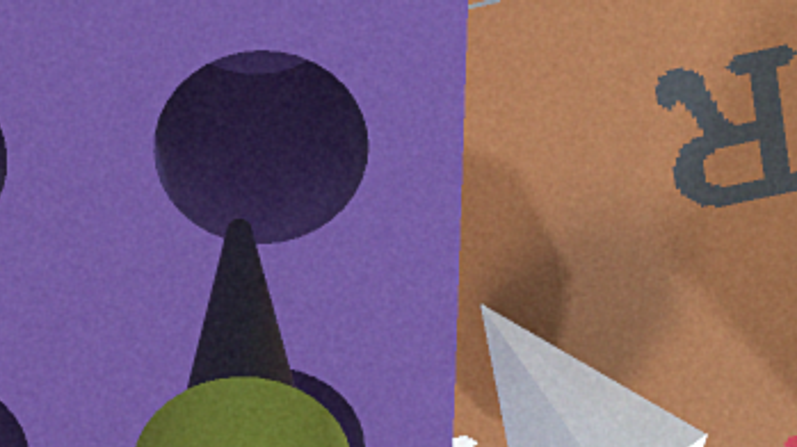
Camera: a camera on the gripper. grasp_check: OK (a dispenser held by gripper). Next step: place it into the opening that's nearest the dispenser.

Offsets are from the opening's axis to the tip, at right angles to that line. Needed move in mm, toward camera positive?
-2.1 mm

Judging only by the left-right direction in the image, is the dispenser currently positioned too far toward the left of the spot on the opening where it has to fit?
Yes

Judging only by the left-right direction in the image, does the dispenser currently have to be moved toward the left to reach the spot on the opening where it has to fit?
No

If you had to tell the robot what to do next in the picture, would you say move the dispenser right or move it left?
I'd say move it right.
